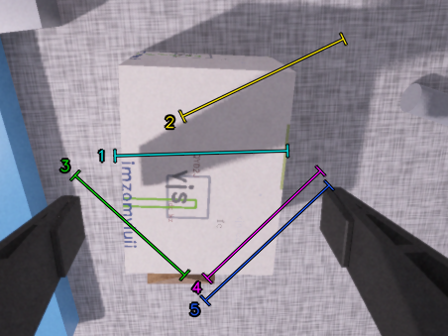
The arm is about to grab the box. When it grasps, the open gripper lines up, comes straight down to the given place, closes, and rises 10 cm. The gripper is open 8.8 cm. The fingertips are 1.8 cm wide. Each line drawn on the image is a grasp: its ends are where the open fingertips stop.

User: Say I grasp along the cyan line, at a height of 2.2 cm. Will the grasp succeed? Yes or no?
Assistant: Yes
